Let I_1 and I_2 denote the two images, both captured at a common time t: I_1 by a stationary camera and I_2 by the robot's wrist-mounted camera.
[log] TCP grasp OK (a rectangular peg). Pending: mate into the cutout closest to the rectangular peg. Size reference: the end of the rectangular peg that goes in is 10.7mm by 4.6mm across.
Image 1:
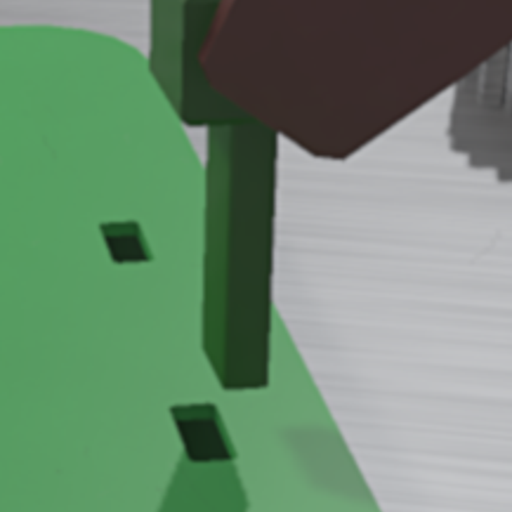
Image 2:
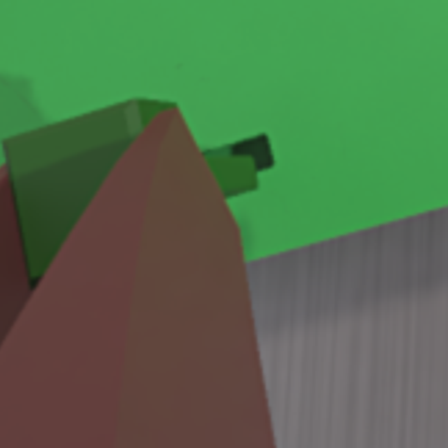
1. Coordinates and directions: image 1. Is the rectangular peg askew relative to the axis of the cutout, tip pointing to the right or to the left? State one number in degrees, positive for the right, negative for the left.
1
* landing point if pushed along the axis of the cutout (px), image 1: (230, 430)
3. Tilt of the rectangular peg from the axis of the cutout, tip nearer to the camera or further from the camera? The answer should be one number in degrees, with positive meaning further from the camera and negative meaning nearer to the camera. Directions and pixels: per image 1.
-4
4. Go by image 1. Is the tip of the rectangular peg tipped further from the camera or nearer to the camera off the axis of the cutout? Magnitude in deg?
nearer, 4 degrees
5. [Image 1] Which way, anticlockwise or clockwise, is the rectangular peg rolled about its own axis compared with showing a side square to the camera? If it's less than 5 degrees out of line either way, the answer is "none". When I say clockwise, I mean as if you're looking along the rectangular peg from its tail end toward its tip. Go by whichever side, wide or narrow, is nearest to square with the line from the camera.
anticlockwise
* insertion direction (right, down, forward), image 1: [0.02, 0.88, 0.48]
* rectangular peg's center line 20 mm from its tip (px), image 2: (160, 187)
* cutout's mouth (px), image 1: (202, 432)
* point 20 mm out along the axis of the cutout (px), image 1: (210, 254)
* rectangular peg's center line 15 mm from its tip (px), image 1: (238, 225)
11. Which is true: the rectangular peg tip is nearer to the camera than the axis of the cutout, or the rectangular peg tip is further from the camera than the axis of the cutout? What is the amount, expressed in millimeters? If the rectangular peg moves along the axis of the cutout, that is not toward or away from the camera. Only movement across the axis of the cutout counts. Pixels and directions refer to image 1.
further, 0.6 mm
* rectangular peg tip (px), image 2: (219, 182)
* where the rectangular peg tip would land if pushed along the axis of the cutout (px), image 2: (240, 180)
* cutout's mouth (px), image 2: (236, 160)
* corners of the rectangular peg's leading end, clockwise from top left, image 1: (199, 344), (244, 340), (270, 387), (223, 391)
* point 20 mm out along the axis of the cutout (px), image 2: (173, 163)
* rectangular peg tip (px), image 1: (234, 365)
